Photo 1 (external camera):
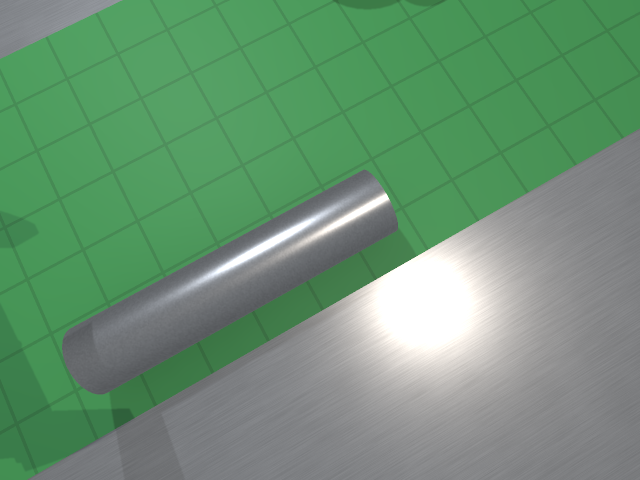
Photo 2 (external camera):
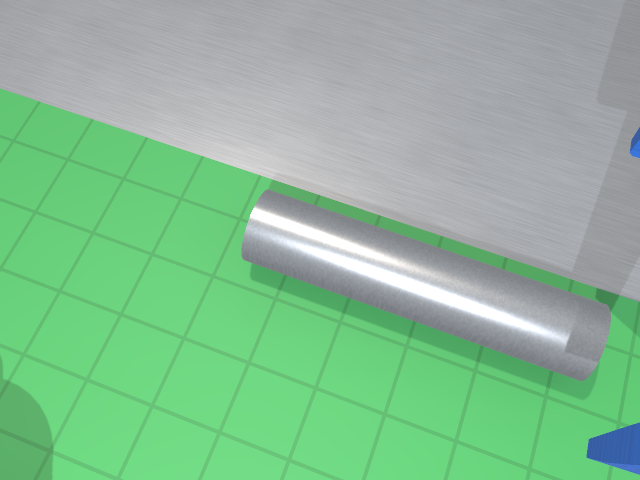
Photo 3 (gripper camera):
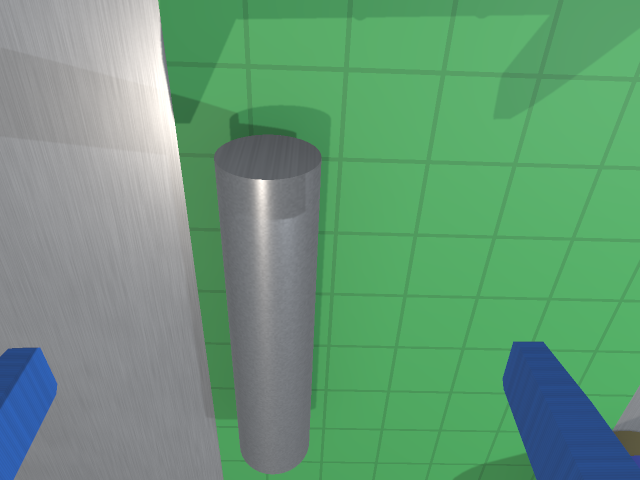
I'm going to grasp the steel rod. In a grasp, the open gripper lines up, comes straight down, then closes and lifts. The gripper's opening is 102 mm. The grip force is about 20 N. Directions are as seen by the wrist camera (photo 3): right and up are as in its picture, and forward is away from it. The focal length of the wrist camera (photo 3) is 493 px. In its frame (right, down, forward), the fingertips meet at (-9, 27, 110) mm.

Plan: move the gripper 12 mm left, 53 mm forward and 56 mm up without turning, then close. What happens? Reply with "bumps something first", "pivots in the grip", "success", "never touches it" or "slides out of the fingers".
pivots in the grip

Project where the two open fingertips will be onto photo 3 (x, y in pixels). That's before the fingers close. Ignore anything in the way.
(99, 156) and (408, 151)

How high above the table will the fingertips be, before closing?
17 mm

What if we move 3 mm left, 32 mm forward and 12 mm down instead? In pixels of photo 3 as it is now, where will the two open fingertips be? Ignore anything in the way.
(101, 379) and (456, 374)

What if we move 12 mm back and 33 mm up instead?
(16, 212) and (530, 206)

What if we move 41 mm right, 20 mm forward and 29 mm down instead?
(246, 458) and (635, 454)
